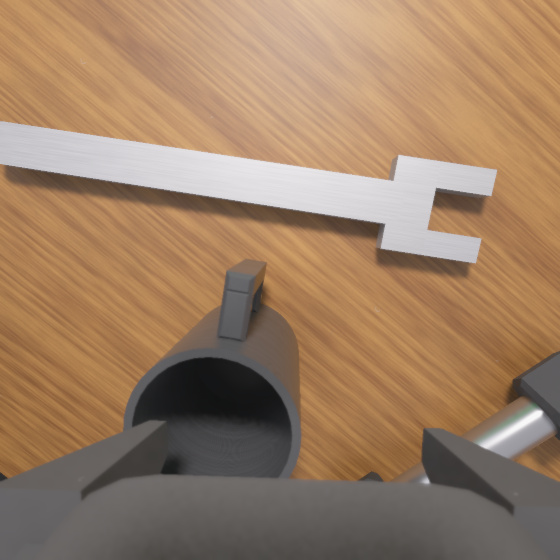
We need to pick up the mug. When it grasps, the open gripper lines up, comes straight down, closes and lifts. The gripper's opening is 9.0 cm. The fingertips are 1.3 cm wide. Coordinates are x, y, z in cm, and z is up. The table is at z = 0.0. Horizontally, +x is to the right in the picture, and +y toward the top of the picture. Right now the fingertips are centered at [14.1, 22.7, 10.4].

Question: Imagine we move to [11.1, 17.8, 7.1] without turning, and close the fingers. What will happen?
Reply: A finger catches its edge, and pushes it aside.
